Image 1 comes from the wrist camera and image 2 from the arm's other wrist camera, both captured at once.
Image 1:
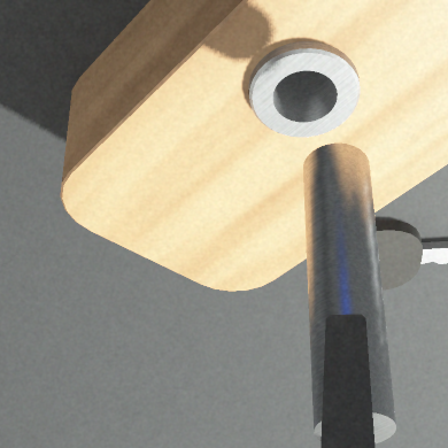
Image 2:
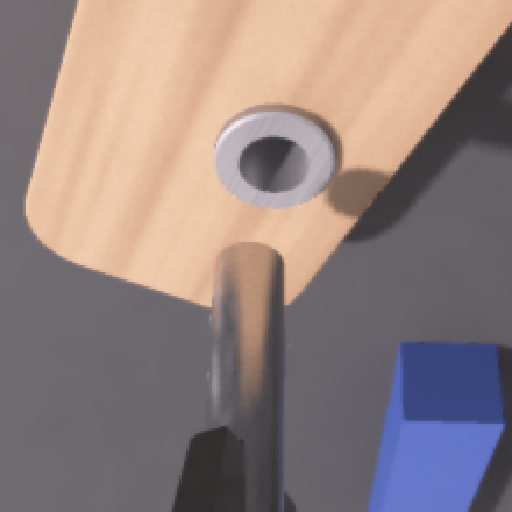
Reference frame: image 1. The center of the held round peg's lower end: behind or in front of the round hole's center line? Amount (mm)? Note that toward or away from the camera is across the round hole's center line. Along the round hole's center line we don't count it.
1.1 mm in front
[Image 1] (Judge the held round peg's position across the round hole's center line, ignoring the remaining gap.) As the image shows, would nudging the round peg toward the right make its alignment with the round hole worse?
Yes
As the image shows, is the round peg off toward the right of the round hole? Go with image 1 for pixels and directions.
Yes
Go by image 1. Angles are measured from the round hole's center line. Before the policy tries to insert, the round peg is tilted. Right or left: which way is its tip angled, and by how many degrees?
Right, 3 degrees
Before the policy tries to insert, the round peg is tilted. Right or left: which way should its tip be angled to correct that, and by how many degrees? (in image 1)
Left, 3 degrees
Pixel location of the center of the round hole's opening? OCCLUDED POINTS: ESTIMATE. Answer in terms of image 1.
[305, 97]
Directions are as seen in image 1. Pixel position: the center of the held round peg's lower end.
[336, 167]
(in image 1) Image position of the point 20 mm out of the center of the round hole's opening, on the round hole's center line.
[317, 202]
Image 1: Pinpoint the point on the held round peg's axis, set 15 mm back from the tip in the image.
[342, 258]
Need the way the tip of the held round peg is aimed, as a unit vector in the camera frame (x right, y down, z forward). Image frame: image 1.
[-0.04, -0.85, 0.52]
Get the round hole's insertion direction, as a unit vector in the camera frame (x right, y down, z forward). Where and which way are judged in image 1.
[-0.09, -0.85, 0.52]
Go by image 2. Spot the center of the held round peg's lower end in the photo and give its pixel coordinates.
[249, 267]
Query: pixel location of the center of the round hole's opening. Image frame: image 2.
[273, 165]
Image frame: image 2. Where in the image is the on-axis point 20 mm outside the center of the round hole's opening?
[265, 282]
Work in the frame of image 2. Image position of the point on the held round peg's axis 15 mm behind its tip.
[246, 364]
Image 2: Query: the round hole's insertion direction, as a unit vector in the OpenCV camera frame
[0.08, -0.87, 0.48]
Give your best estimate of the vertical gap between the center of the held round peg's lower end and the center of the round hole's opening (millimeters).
15.5
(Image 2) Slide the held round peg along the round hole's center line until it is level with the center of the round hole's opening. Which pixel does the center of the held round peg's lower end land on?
[257, 179]
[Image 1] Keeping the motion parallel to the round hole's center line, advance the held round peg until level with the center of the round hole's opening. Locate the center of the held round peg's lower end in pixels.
[325, 88]
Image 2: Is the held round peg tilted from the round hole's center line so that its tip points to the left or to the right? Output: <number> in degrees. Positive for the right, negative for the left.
-2
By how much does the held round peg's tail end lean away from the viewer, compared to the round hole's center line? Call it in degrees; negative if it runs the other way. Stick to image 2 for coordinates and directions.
-1
